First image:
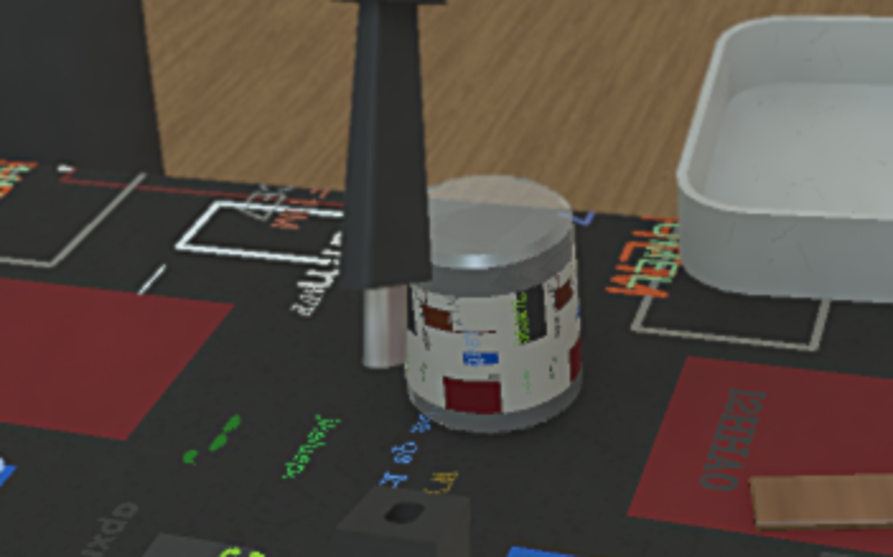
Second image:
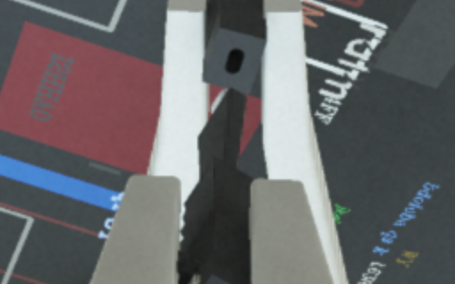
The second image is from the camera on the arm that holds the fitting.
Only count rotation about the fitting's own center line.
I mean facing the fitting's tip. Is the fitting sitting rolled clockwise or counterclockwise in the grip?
counterclockwise
